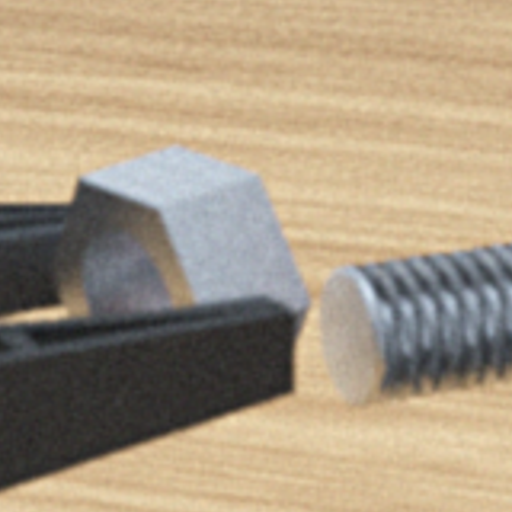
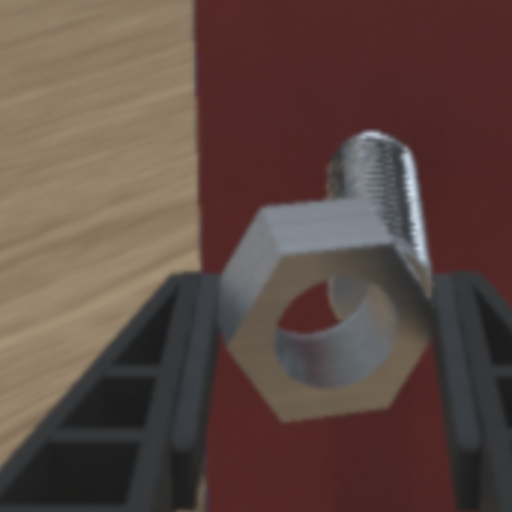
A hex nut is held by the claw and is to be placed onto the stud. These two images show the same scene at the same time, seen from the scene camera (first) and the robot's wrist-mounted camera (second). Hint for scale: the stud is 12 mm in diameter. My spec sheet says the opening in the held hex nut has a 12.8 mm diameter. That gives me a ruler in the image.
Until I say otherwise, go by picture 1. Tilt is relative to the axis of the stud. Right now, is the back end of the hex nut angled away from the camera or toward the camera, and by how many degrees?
Toward the camera, 11 degrees
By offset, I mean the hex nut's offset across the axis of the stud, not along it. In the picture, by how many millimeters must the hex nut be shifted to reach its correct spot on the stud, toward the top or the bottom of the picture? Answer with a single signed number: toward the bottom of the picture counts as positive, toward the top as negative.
+7 mm
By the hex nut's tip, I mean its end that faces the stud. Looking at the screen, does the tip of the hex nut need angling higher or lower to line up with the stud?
Lower
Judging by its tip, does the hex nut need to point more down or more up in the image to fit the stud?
down
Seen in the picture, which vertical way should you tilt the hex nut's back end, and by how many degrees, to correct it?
Up, 9°
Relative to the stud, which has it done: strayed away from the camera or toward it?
away
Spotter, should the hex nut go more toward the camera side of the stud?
Yes
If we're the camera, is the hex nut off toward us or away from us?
away from us
